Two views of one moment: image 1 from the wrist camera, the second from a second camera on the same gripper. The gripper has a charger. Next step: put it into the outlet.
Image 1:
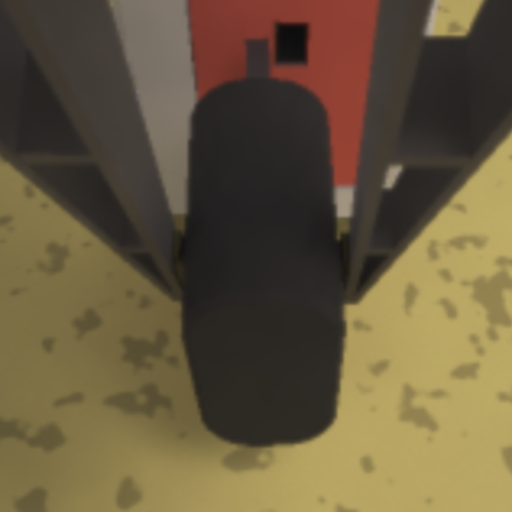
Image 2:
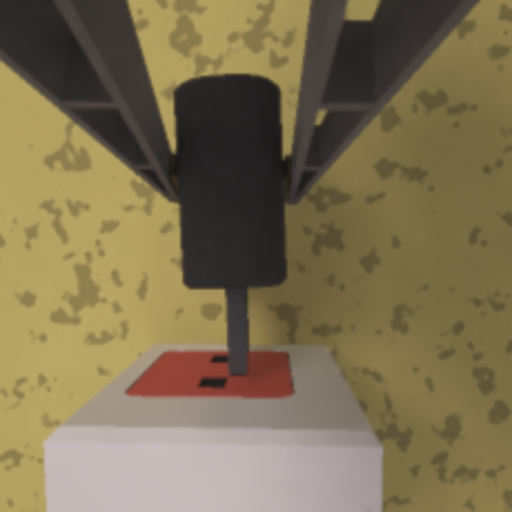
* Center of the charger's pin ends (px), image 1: (260, 108)
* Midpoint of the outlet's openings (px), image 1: (289, 100)
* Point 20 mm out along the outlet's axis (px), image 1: (289, 178)
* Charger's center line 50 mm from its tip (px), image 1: (265, 333)
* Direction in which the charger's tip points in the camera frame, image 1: [-0.03, -0.89, 0.45]
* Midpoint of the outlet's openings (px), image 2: (218, 369)
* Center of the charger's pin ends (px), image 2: (240, 361)
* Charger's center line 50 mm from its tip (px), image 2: (231, 147)
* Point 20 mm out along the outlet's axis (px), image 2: (217, 286)
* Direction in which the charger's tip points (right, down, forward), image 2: [0.04, 1.00, 0.08]
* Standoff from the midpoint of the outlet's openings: 2.0 mm
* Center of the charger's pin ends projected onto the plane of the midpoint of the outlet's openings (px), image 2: (240, 369)
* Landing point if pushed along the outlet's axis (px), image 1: (260, 100)

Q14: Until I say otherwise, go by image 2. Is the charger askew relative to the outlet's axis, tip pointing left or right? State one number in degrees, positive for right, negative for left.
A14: 2

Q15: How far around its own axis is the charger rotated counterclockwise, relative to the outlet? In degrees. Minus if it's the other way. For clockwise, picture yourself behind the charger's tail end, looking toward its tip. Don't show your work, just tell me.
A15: 2

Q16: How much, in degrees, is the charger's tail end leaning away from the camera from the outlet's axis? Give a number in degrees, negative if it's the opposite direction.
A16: 1

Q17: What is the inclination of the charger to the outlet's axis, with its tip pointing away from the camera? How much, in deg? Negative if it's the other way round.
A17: -1

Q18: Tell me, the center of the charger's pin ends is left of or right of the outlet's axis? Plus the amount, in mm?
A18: Right, 5.3 mm
